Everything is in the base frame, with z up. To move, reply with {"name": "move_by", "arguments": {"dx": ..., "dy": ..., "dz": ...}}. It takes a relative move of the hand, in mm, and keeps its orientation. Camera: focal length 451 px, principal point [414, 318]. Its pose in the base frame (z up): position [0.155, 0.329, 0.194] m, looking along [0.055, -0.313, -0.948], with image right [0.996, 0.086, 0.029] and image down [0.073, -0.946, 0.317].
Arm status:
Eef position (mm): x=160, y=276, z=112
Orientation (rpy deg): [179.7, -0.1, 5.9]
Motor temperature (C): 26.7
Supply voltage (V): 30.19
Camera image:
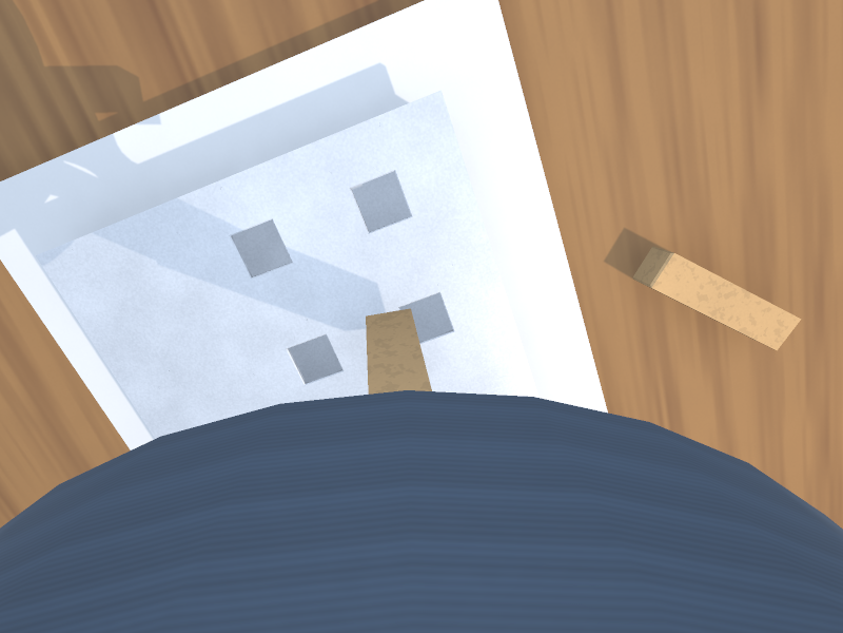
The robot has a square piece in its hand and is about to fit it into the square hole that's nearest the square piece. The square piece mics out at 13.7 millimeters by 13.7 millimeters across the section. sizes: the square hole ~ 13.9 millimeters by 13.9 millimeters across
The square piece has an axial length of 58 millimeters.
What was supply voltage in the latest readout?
30.19 V
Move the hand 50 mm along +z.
{"name": "move_by", "arguments": {"dx": 0, "dy": 0, "dz": 50}}
